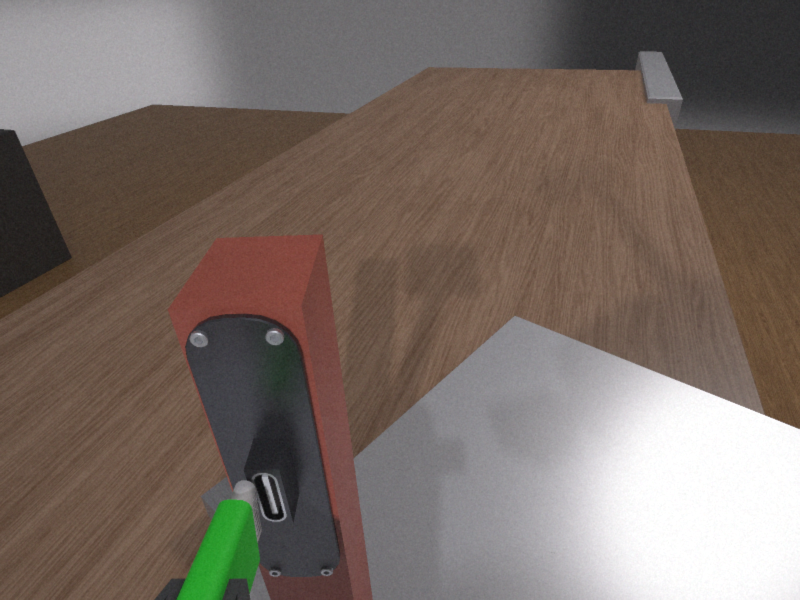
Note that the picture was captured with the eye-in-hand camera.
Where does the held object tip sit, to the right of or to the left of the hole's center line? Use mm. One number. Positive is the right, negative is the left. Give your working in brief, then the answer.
Tip at (249, 508), hole at (269, 498)
Gap along the axis ≈ 3.2 mm
Pushed straight in, it lands at (251, 498)
Its miss has a component of 17.2 px to the left
Scale that way ≈ 3.53 px/mm
Offset = 17.2 / 3.53 = 4.9 mm
Final answer: -4.9
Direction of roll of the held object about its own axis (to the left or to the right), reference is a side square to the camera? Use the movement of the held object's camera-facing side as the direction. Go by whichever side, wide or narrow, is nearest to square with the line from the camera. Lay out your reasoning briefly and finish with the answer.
Across its tip, its midline runs from (239, 508) to (258, 508)
Square to the camera, that would run from (239, 505) to (258, 511)
So it's rolled about 21° to the left
Final answer: Left
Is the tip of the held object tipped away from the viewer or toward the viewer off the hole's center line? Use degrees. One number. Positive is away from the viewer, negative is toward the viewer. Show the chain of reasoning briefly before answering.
Tip at (249, 508)
20 mm back along its center line: (225, 571)
If it were straight, that would be at (228, 579)
The difference has a component of 6.5 px toward the viewer
At about 2.11 px/mm, that's 6.5 / 2.11 = 3.1 mm
Its back end leans asin(3.1 / 20) = 9° that way, so its tip points away from the viewer
Final answer: 9
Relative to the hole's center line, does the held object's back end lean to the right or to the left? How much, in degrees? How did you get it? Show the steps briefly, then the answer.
Tip at (249, 508)
20 mm back along its center line: (225, 571)
If it were straight, that would be at (228, 579)
The difference has a component of 4.7 px to the left
At about 4.12 px/mm, that's 4.7 / 4.12 = 1.1 mm
Its back end leans asin(1.1 / 20) = 3° that way, so its tip points to the right
Final answer: Left, 3°
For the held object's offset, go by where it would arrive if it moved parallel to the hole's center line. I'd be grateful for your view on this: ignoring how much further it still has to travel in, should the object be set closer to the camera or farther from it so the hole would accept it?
closer
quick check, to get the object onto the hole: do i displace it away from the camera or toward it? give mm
toward the camera, 1.7 mm
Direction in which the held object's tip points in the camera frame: [0.01, -0.41, 0.91]
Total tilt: 9°
